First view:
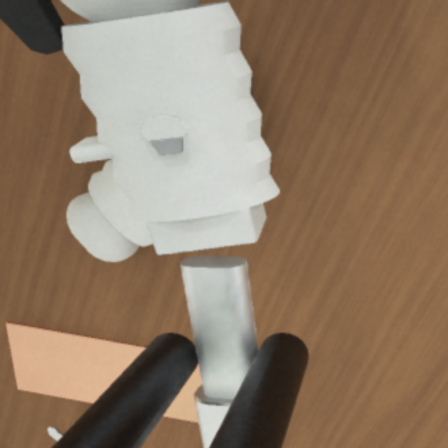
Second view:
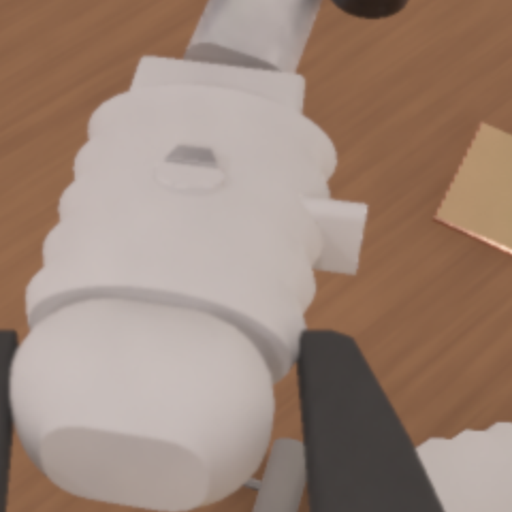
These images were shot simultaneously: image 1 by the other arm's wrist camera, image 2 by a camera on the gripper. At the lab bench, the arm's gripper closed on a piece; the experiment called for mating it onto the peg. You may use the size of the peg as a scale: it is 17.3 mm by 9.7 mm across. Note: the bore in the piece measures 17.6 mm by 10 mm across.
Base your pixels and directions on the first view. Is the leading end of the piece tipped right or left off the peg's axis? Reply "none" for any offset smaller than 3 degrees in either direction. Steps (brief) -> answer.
Leading end at (214, 235)
30 mm back along its center line: (175, 112)
If it were straight, that would be at (194, 108)
The difference has a component of 19.4 px left
At about 4.54 px/mm, that's 19.4 / 4.54 = 4.3 mm
Its rear end leans asin(4.3 / 30) = 8° that way, so its leading end points right
Answer: right
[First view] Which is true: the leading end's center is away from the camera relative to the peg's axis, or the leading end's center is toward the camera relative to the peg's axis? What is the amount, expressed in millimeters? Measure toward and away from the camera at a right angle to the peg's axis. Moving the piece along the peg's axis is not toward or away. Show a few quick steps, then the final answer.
The first view: leading end at (214, 235), peg at (213, 261)
The second view: leading end at (220, 111), peg at (235, 74)
Let g be the gap along the axis, d the offset away from the first view's camera, and s the offset to the right in the first view
s ≈ 1.1 mm
In the first view it looks 6.5 mm out along the axis: 0.96 g + 0.3 d = 6.5
In the second view it looks 0.0 mm across the axis (right is positive): 0.51 d - 0.86 s = 0.0
Solving: g = 6.2 mm, d = 1.9 mm
Answer: 1.9 mm away
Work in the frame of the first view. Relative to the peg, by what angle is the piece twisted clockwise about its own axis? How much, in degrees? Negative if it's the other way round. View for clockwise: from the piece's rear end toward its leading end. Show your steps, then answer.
Across its leading end, its midline runs from (165, 241) to (262, 229)
Matched to the peg, that would run from (168, 238) to (260, 232)
So it's rolled about 10° counterclockwise
Answer: -10
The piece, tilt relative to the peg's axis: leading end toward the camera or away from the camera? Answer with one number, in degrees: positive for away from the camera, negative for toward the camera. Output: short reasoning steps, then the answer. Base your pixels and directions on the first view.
If it were straight, the piece would be seen about 75° from end-on
It's seen about 71° from end-on
Its rear end leans 75 - 71 = 4° toward the camera, so its leading end points away from the camera
Answer: 4
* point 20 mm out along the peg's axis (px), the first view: (201, 182)
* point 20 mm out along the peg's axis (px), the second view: (198, 164)
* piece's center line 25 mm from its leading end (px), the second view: (191, 218)
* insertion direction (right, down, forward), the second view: [0.31, -0.80, 0.52]
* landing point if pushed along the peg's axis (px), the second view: (231, 84)
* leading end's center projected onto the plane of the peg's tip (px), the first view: (217, 259)
